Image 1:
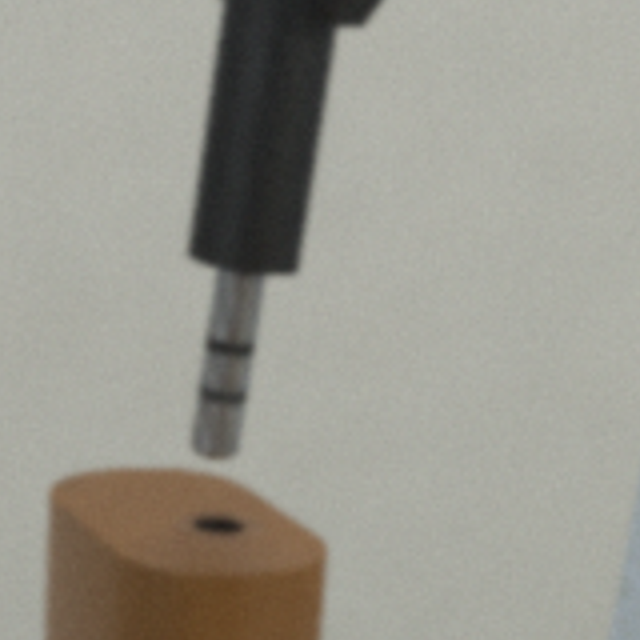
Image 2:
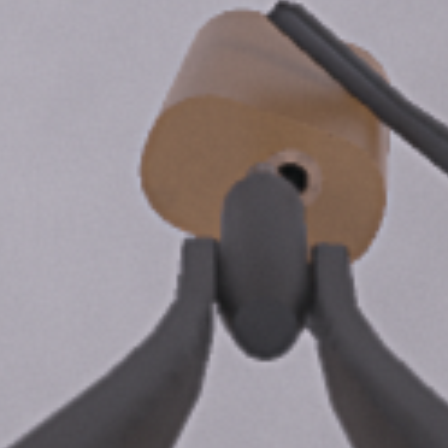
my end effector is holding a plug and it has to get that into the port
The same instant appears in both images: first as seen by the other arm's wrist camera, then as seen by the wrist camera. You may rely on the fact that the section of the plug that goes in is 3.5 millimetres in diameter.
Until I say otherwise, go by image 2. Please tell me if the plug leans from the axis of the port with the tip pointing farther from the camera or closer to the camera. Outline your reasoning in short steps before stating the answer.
Tip at [262, 177]
30 mm back along its center line: [263, 261]
If it were straight, that would be at [237, 277]
The difference has a component of 21.2 px closer to the camera
At about 10.92 px/mm, that's 21.2 / 10.92 = 1.9 mm
Its rear end leans asin(1.9 / 30) = 4° that way, so its tip points farther from the camera
Answer: farther

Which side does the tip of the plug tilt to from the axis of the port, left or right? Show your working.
Tip at [262, 177]
30 mm back along its center line: [263, 261]
If it were straight, that would be at [237, 277]
The difference has a component of 22.5 px right
At about 11.61 px/mm, that's 22.5 / 11.61 = 1.9 mm
Its rear end leans asin(1.9 / 30) = 4° that way, so its tip points left
Answer: left
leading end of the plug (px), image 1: [213, 454]
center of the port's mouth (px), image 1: [219, 526]
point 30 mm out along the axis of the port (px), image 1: [245, 94]
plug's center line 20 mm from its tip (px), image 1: [255, 176]
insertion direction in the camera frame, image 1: [-0.05, 0.96, 0.29]
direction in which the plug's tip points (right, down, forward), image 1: [-0.13, 0.94, 0.31]
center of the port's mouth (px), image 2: [290, 180]
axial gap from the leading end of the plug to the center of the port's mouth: 4.3 mm
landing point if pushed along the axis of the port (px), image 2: [265, 165]
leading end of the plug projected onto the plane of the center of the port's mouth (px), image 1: [209, 513]

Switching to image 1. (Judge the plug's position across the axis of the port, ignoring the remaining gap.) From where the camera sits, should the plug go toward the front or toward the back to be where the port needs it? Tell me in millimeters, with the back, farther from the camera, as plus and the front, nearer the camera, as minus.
-2.9 mm

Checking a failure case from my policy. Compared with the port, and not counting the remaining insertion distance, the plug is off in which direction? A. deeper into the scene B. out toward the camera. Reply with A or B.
A
